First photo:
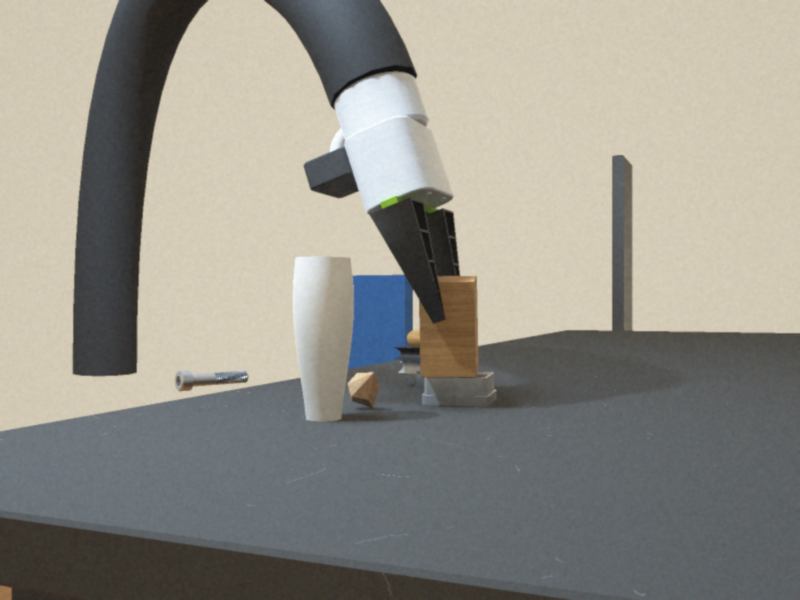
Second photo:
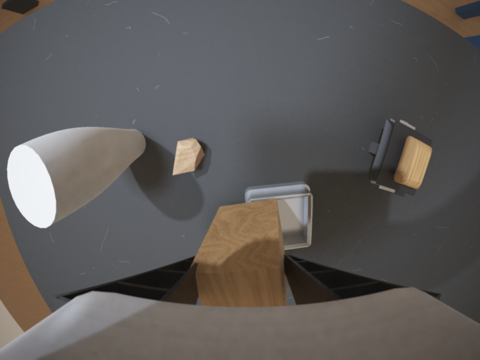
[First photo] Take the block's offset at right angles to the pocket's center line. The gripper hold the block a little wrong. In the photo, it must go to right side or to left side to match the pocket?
Right side

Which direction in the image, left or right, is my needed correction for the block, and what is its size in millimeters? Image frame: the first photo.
Right, 7 mm

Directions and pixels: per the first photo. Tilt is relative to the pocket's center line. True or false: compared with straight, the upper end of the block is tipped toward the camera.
True

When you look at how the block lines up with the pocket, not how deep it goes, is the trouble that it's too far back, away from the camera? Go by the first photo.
No

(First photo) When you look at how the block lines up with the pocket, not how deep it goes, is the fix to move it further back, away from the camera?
Yes
